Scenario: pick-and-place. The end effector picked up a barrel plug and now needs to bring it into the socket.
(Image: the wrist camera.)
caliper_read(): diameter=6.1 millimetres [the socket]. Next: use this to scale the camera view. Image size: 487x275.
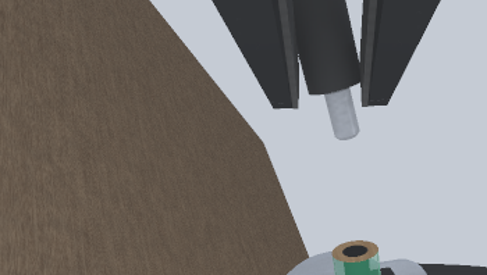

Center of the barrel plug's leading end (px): (348, 137)
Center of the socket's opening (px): (355, 251)
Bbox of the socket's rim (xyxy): [342, 245, 367, 257]
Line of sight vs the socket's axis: 63 degrees
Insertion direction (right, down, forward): [0.13, 0.90, 0.42]
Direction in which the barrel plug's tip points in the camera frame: [0.26, 0.88, 0.41]
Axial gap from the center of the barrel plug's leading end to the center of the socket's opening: 27.0 mm
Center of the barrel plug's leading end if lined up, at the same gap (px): (342, 139)
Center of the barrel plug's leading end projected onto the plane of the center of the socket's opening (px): (360, 248)
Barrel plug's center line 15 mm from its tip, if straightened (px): (340, 65)
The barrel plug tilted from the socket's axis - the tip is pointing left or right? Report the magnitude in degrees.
7 degrees right
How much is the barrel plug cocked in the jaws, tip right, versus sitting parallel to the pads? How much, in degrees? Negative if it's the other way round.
13
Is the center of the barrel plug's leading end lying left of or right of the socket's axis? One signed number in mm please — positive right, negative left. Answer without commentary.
1.3
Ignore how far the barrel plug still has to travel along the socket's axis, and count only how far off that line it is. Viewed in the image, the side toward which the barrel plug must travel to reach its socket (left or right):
Left
